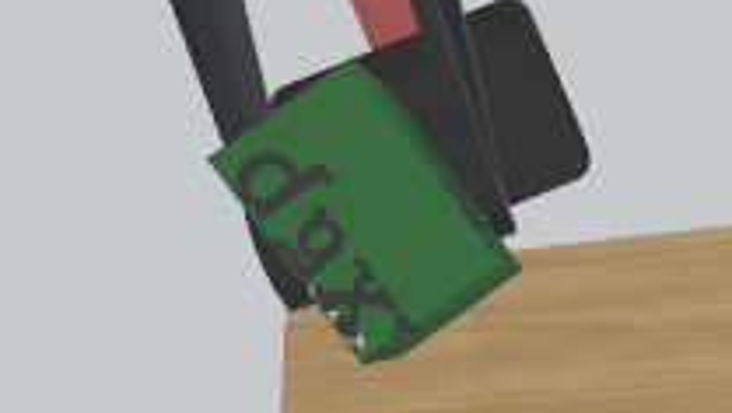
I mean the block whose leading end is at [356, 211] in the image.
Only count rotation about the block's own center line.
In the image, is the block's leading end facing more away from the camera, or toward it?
toward

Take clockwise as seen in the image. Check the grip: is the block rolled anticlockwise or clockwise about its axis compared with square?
anticlockwise
